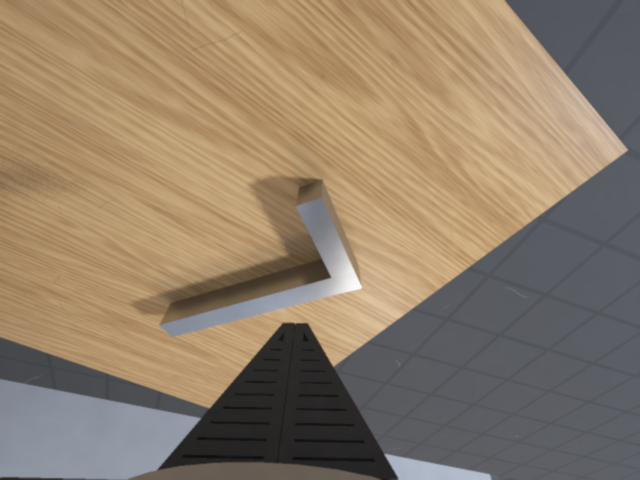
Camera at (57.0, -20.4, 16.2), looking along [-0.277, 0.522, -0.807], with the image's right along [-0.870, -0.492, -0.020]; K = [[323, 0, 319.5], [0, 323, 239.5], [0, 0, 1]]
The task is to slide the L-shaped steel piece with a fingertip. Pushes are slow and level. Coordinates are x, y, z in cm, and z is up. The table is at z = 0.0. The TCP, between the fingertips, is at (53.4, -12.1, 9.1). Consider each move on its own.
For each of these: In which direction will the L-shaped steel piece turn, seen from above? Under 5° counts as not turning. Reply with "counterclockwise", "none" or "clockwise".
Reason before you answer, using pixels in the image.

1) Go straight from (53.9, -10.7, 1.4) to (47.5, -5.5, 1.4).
Center of mass: (274, 280)
Path: (287, 226) to (337, 318)
Looking along the push, its line passes 2.7 cm left of the center of mass.
Pushing on the left turns it clockwise.
Answer: clockwise

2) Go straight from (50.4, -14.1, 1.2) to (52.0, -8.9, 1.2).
Center of mass: (274, 280)
Path: (375, 206) to (304, 259)
The line of the push goes through the center of mass.
That leaves almost no lever to turn it.
Answer: none

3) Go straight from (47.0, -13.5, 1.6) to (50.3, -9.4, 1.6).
Center of mass: (274, 280)
Path: (419, 244) to (331, 269)
Looking along the push, its line passes 0.1 cm right of the center of mass.
That leaves almost no lever to turn it.
Answer: none

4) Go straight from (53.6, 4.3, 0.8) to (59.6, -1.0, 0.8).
Center of mass: (274, 280)
Path: (211, 356) to (150, 288)
Looking along the push, its line passes 8.4 cm left of the center of mass.
Pushing on the left turns it clockwise.
Answer: clockwise

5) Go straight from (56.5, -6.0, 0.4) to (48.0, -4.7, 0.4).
Center of mass: (274, 280)
Path: (219, 254) to (326, 312)
Looking along the push, its line passes 0.8 cm right of the center of mass.
Pushing on the right turns it counterclockwise.
Answer: counterclockwise
